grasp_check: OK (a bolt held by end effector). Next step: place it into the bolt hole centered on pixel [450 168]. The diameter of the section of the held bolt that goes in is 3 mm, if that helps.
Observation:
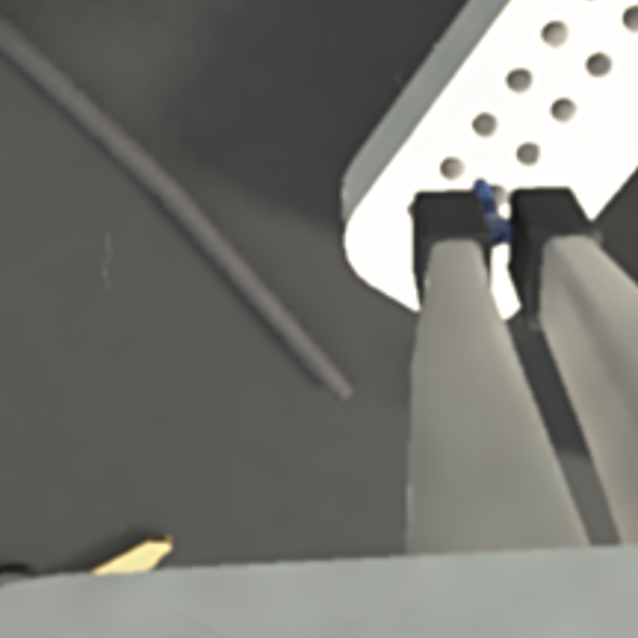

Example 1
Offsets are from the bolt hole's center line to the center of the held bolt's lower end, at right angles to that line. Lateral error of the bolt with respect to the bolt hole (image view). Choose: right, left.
Right

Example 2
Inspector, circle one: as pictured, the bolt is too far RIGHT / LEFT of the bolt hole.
Right

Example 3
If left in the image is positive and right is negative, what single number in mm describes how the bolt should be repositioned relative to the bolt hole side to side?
+3.7 mm
